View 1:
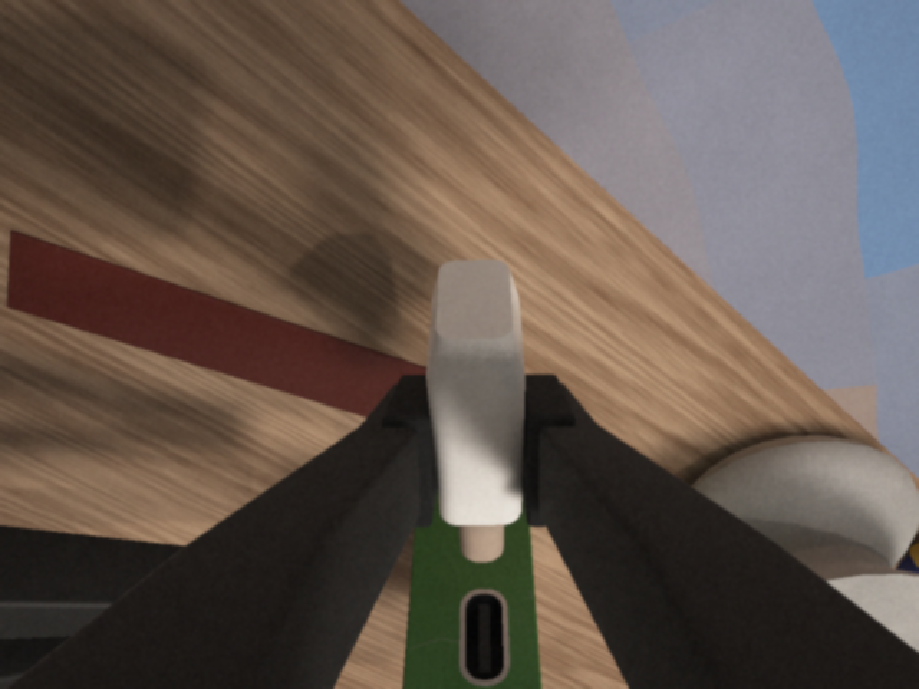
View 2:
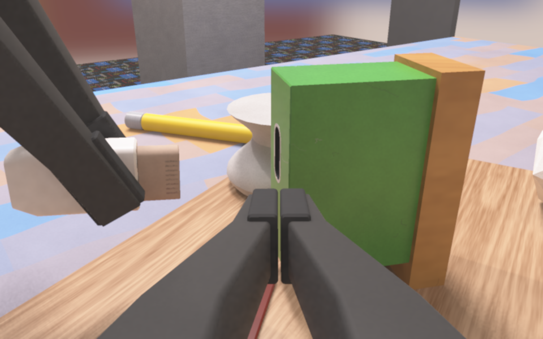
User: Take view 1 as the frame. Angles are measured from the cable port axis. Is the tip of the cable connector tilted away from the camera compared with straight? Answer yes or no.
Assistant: yes
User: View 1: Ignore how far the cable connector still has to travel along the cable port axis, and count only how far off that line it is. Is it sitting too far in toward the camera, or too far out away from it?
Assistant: Too far out away from it
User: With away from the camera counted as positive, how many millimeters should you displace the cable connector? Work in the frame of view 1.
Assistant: -3 mm
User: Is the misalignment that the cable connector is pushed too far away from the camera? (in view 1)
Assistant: Yes
